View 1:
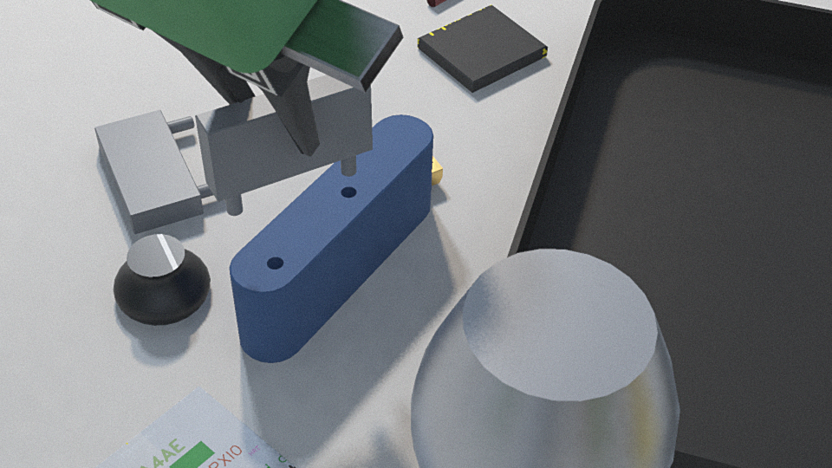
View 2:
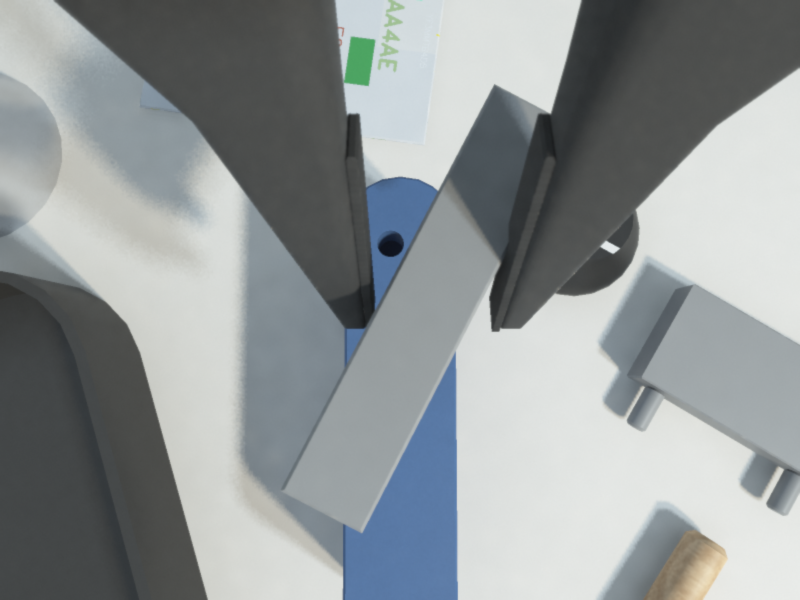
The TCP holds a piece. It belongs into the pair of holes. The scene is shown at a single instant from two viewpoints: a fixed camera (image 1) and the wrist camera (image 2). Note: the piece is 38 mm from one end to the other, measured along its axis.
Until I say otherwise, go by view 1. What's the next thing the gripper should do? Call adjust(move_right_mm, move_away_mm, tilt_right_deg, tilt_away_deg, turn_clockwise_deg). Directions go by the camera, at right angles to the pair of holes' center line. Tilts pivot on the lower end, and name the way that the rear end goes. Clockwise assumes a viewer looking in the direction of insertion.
adjust(5.7, 0.2, 1, -3, -28)
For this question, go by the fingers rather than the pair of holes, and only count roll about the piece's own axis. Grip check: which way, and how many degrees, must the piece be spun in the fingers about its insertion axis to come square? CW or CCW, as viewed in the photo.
CCW 28°
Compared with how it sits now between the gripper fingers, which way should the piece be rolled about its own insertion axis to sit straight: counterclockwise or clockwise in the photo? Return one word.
counterclockwise
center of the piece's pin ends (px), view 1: (293, 191)
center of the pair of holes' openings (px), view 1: (313, 226)
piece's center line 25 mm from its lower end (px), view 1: (287, 131)
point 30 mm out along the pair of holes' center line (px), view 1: (308, 161)
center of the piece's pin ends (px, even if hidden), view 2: (412, 316)
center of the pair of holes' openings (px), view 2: (390, 341)
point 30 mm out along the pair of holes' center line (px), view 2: (386, 336)
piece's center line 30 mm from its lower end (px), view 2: (424, 306)
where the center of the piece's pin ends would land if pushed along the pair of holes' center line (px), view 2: (411, 322)
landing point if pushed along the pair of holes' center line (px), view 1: (296, 228)
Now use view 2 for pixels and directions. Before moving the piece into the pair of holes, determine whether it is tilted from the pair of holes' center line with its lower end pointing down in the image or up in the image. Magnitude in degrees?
up, 2 deg
